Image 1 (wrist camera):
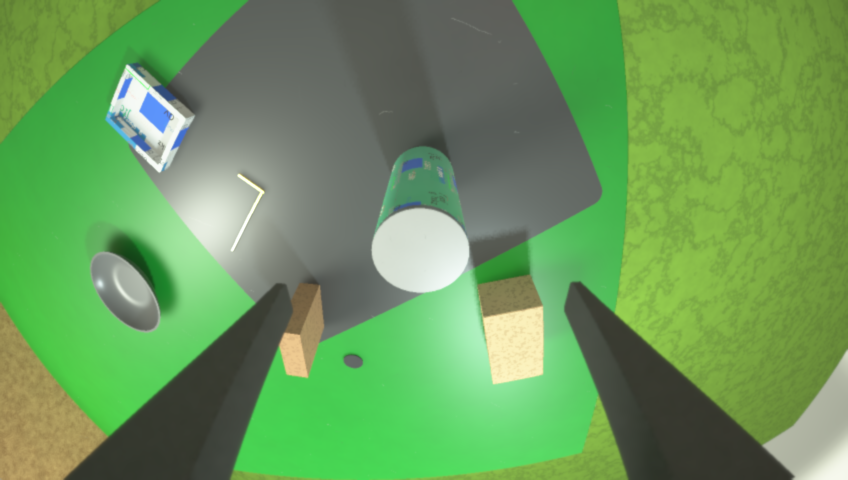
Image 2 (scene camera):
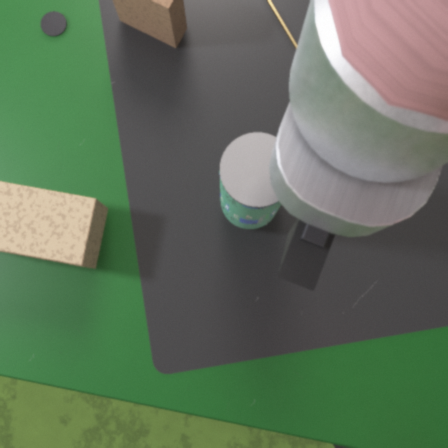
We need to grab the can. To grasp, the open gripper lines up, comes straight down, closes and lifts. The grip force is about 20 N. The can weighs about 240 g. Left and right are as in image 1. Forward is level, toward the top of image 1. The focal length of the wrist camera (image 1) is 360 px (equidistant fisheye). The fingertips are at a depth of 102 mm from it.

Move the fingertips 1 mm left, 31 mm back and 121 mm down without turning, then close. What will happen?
It's held firmly, and lifts cleanly.

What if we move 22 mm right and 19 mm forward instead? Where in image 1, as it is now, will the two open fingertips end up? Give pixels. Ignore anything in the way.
(353, 243) and (644, 240)

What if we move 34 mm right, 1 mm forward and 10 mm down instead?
(404, 277) and (644, 271)
